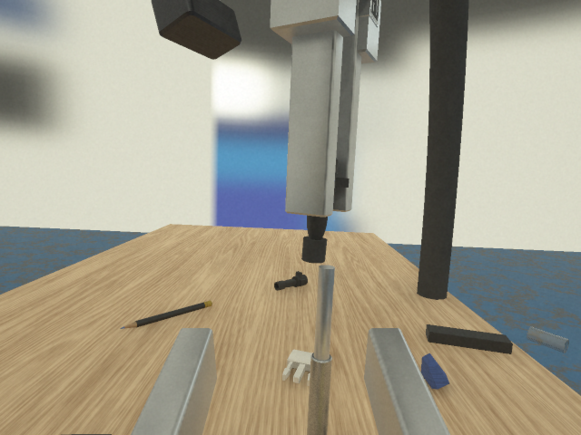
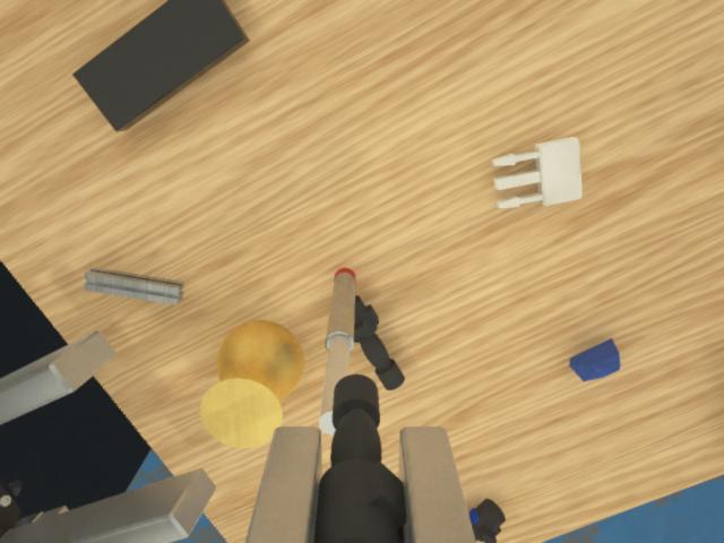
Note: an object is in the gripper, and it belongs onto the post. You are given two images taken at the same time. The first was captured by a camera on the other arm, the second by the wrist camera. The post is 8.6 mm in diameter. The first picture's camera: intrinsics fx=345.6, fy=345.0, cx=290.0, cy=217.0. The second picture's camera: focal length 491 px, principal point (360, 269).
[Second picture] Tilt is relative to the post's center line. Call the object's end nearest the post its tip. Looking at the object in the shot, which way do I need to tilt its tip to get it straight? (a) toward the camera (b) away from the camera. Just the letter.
b

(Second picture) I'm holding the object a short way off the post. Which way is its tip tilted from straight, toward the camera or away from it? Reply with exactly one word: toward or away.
toward

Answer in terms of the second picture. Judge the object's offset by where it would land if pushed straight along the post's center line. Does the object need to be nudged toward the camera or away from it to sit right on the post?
Away from it

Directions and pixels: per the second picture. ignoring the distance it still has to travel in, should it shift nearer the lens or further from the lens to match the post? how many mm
further from the lens, 12 mm

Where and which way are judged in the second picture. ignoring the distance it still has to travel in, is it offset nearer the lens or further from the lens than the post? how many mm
nearer the lens, 12 mm

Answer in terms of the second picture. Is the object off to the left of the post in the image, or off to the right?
It's off to the right.
